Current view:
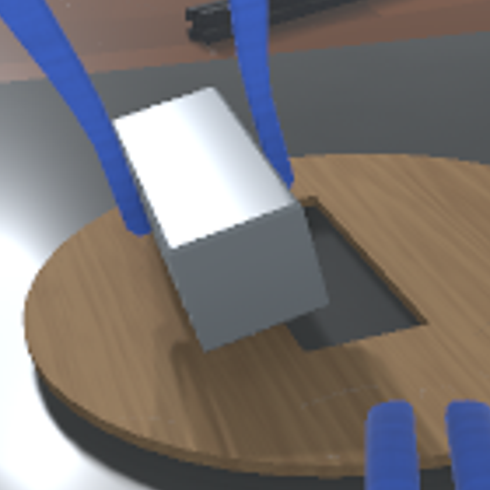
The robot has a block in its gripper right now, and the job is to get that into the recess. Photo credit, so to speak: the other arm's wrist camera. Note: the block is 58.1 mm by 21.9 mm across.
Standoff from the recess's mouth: 0.0041 m
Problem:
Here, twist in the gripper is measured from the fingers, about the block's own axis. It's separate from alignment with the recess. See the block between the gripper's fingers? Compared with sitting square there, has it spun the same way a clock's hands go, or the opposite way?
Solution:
It has spun the opposite way to a clock's hands, by 8°.
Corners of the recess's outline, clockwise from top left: (211, 214), (314, 195), (430, 323), (304, 352)
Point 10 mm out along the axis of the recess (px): (307, 215)
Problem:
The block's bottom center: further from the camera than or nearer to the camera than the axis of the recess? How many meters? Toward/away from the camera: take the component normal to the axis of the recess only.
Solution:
0.0009 m nearer
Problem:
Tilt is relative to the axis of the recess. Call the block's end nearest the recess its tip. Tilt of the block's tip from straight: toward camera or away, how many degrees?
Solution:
Away, 4°
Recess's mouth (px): (310, 263)
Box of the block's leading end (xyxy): [146, 175, 324, 351]
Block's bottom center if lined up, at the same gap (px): (309, 244)
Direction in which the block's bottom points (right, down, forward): [0.21, 0.79, 0.58]
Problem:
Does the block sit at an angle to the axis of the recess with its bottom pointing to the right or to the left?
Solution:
Right
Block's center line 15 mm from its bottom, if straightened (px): (218, 177)
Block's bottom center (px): (226, 253)
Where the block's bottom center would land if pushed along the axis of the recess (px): (228, 272)
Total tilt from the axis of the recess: 12 degrees
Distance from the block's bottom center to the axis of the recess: 0.0154 m
